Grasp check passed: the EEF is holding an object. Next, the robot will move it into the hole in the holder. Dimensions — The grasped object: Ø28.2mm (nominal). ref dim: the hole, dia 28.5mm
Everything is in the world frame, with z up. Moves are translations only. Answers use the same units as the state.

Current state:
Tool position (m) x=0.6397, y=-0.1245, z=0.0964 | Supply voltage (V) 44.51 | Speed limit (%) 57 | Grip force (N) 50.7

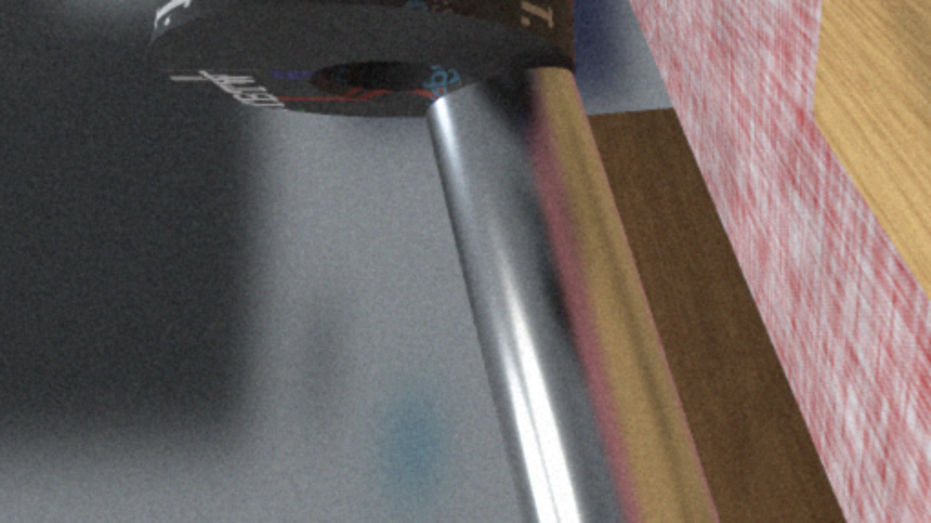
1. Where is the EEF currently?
x=0.6397, y=-0.1245, z=0.0964
